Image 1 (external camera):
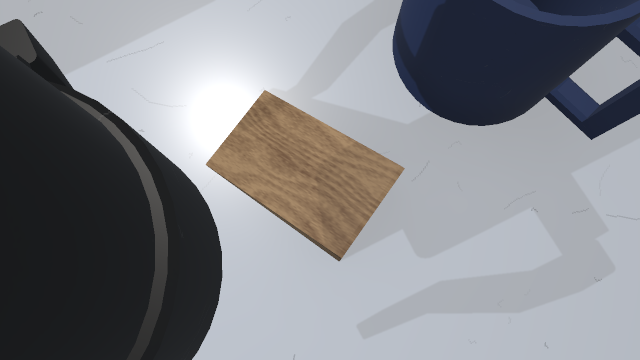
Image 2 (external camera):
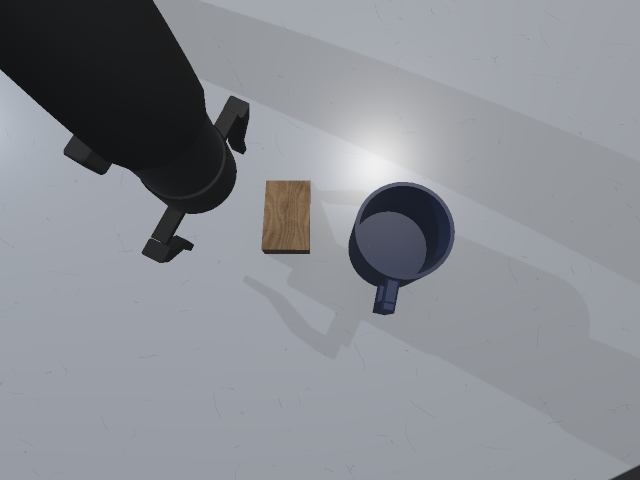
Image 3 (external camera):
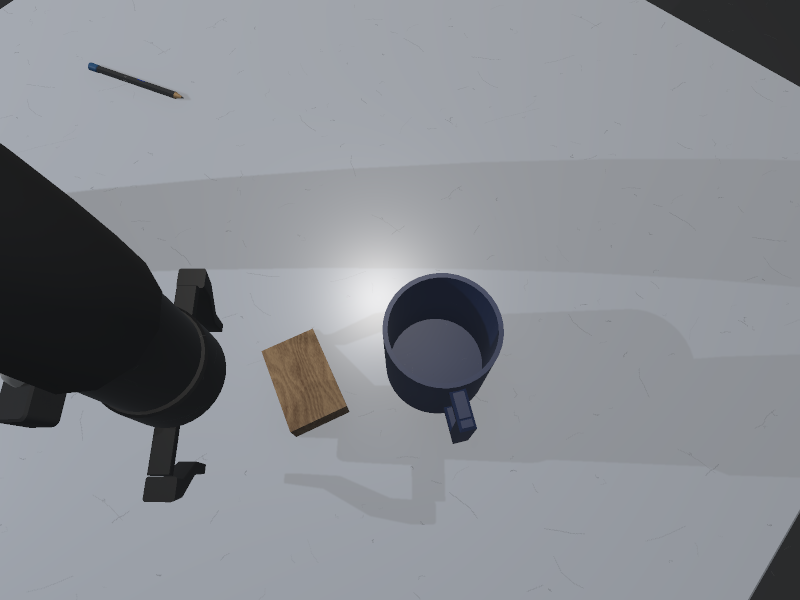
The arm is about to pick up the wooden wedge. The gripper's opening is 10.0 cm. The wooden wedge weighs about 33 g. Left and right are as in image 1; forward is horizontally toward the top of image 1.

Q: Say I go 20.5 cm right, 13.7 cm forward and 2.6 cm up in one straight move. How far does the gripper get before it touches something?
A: About 13.9 cm
